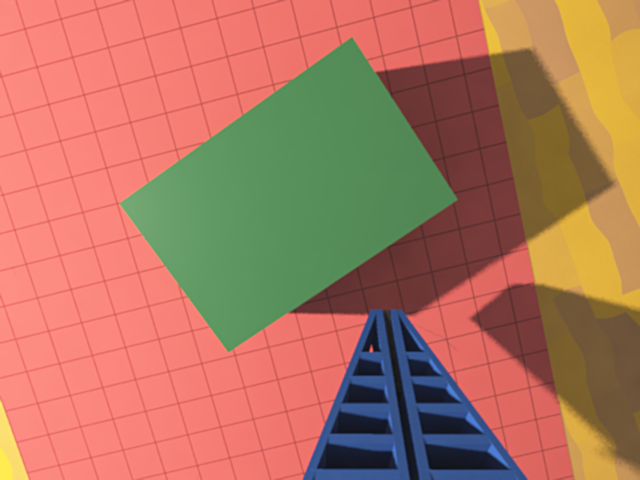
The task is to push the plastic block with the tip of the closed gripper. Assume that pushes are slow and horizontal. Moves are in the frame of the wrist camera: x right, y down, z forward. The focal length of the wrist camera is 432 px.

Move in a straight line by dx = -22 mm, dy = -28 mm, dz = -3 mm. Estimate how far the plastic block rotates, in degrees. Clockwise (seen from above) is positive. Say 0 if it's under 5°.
0
